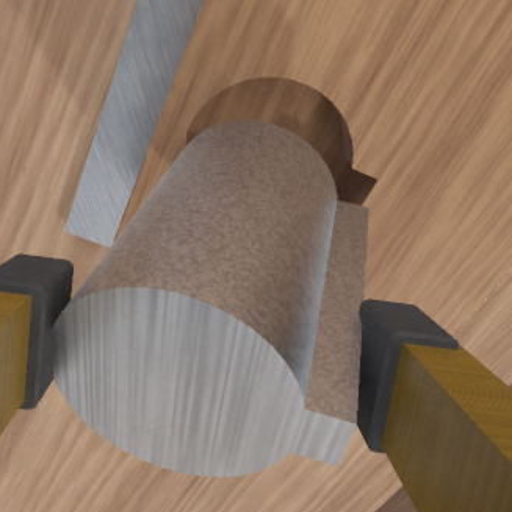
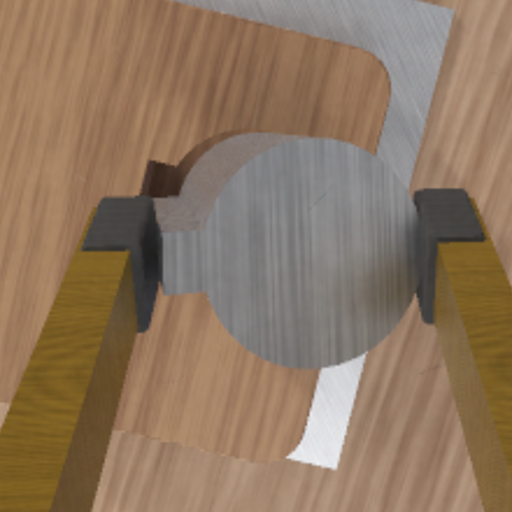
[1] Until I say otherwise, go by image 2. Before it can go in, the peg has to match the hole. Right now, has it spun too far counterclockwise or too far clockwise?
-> counterclockwise
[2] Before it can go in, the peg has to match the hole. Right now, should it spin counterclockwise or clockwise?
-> clockwise
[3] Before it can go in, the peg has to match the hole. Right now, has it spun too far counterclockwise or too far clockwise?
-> counterclockwise
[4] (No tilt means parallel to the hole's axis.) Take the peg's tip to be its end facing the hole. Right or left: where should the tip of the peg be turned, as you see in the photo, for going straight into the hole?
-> right
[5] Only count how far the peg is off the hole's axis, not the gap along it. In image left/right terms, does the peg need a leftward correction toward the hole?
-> Yes
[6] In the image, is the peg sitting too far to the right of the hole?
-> Yes
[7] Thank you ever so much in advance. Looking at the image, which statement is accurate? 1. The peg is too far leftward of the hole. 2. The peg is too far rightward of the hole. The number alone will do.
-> 2
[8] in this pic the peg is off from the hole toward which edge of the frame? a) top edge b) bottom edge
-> a
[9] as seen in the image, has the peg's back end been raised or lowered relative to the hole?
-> it's been raised.
